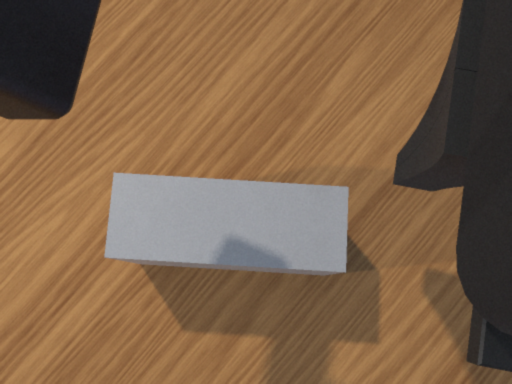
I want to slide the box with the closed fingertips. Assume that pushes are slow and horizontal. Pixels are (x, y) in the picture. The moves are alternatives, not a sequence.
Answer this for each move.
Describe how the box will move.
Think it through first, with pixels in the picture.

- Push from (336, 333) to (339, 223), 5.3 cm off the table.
Center of mass: (231, 230)
Looking along the push, its line passes 4.6 cm right of the center of mass.
Pushing on the right turns it counterclockwise.
Answer: It slides, and turns counterclockwise by about 25° (seen from above).

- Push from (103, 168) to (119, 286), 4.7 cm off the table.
Center of mass: (231, 230)
Looking along the push, its line passes 4.9 cm right of the center of mass.
Pushing on the right turns it counterclockwise.
Answer: It slides, and turns counterclockwise by about 35° (seen from above).
